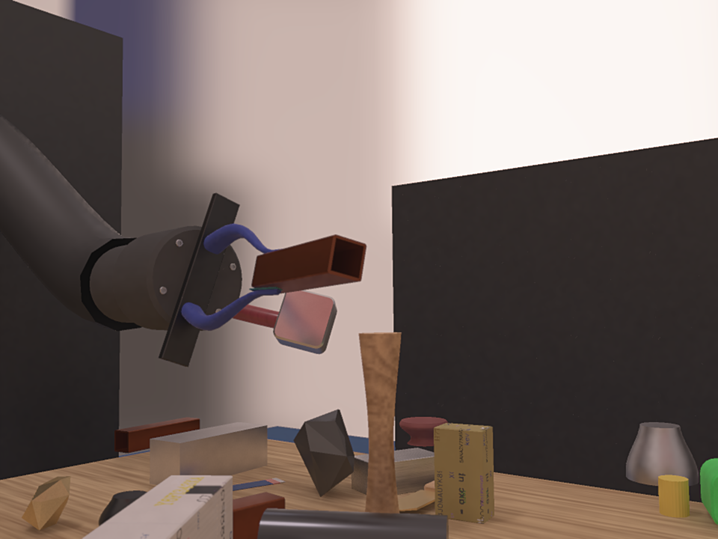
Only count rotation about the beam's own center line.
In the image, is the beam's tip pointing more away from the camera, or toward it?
Toward
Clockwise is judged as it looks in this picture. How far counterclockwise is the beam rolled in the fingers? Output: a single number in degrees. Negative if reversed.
6.7
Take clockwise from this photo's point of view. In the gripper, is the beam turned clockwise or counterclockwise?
Counterclockwise
